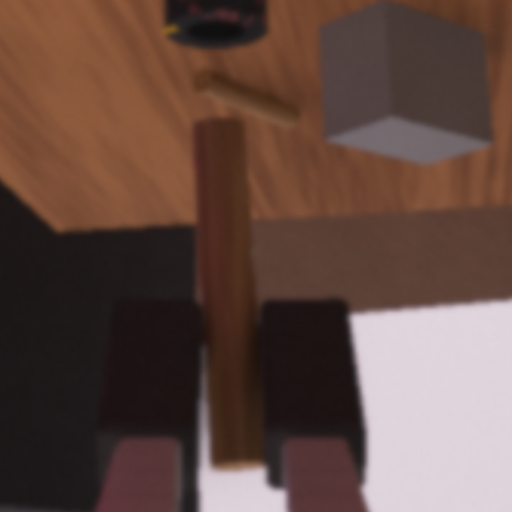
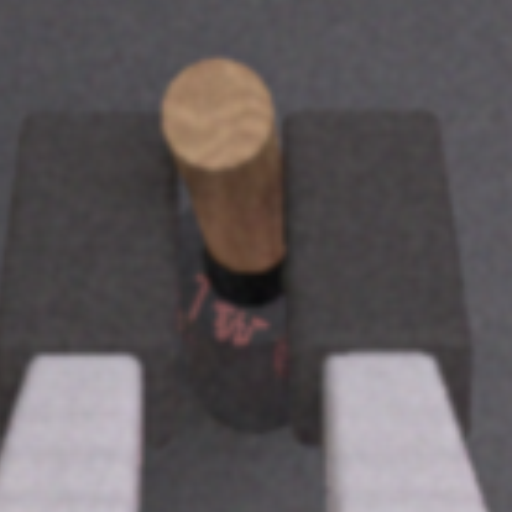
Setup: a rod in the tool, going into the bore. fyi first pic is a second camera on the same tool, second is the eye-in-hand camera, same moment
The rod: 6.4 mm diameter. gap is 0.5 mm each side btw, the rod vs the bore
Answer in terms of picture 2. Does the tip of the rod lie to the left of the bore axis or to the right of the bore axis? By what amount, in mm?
0.0 mm
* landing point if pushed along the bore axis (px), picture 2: [250, 262]
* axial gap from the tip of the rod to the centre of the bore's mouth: 12.2 mm
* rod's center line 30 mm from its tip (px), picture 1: [233, 379]
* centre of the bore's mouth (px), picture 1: [216, 31]
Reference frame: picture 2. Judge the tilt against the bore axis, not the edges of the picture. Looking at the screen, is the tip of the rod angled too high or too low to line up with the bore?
Too high
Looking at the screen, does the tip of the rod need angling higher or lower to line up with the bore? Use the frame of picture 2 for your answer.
Lower
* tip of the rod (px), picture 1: [218, 126]
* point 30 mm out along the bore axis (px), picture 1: [222, 275]
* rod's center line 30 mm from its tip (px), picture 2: [226, 145]
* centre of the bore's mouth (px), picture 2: [249, 260]
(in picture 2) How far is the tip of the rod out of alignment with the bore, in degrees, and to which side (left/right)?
2 degrees, right
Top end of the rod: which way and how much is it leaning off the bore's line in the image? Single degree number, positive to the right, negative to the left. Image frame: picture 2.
-2°
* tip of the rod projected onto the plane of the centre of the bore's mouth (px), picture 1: [216, 30]
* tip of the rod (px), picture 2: [248, 227]
